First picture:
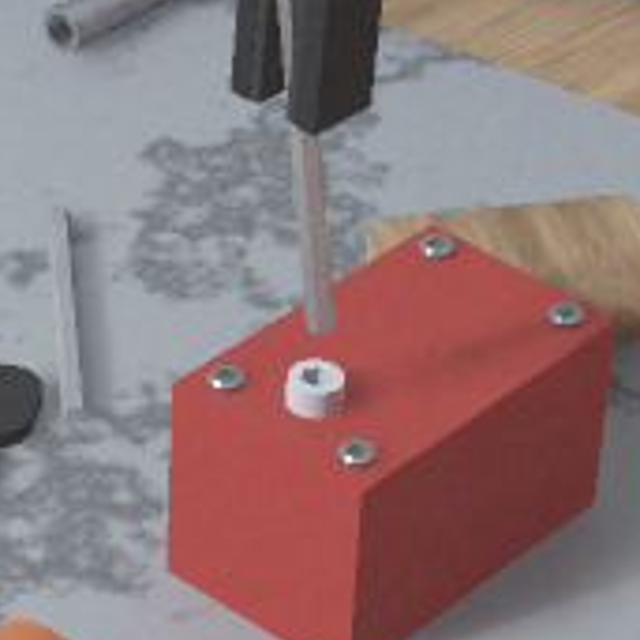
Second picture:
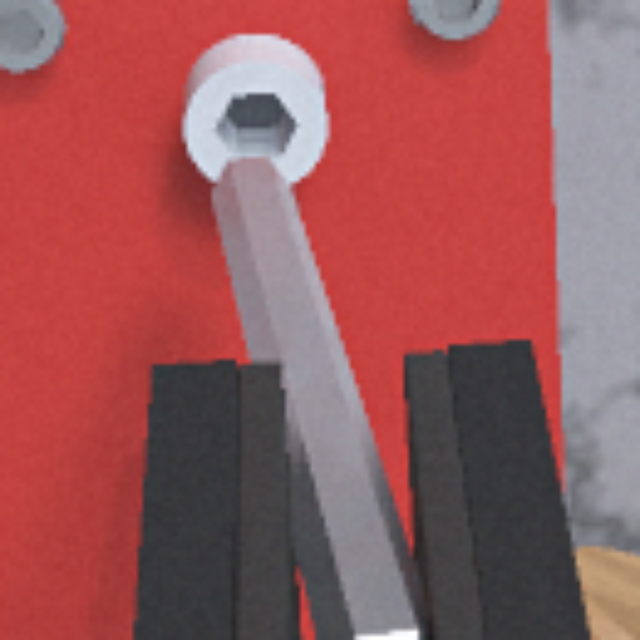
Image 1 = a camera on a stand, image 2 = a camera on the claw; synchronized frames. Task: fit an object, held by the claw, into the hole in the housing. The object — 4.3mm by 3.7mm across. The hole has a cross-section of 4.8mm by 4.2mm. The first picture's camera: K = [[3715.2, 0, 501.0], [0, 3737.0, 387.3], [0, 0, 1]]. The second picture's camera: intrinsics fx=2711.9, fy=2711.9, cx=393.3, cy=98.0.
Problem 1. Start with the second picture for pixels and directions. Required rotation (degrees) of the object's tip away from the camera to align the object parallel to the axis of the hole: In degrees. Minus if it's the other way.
-6

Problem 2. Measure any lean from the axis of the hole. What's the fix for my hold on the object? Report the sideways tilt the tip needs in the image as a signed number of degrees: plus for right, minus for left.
4°

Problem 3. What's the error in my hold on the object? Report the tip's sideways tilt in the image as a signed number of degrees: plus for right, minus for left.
-4°

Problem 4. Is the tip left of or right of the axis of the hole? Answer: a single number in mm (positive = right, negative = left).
-0.5

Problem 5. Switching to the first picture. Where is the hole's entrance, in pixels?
[316, 376]

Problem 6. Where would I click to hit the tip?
[321, 326]

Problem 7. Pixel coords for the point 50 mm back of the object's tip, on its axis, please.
[295, 26]

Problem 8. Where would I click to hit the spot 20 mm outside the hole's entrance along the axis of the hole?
[323, 261]

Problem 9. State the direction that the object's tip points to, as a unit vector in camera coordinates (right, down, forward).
[0.04, 0.79, 0.62]

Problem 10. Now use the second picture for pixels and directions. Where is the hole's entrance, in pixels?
[256, 128]

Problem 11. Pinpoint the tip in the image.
[250, 189]

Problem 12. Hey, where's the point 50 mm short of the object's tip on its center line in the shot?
[367, 602]

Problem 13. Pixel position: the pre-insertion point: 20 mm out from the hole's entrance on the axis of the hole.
[265, 277]

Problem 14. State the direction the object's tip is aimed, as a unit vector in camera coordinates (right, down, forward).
[-0.14, -0.27, 0.95]

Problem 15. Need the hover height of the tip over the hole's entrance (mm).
9.1 mm

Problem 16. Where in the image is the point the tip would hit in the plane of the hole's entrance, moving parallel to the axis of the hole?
[246, 126]

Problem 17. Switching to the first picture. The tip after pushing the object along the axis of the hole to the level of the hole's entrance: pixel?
[318, 378]

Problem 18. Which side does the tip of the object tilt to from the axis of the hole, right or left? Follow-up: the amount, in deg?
Right, 7 deg

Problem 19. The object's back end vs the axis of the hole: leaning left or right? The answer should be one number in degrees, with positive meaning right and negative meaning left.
-7

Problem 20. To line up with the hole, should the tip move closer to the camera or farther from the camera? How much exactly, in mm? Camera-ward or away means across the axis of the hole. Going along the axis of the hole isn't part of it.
Farther, 0.5 mm
